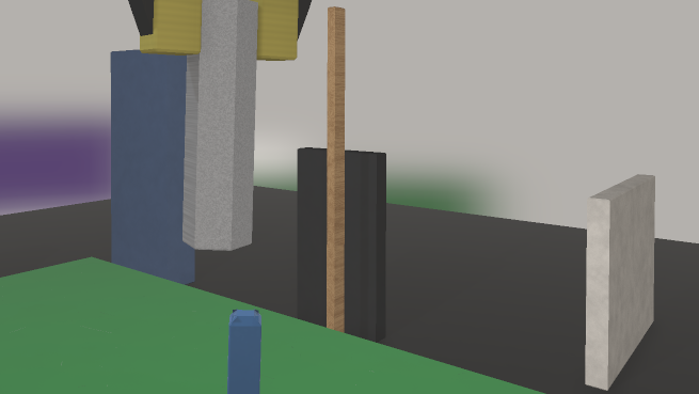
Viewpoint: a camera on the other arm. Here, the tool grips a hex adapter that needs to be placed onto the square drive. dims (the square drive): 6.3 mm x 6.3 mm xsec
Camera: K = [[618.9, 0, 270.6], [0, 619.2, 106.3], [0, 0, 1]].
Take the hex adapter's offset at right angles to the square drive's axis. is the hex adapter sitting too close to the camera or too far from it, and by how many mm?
too far from the camera, 6 mm
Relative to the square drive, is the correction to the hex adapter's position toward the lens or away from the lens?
Toward the lens
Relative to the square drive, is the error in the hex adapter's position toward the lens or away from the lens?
Away from the lens
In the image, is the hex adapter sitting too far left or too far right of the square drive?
Left
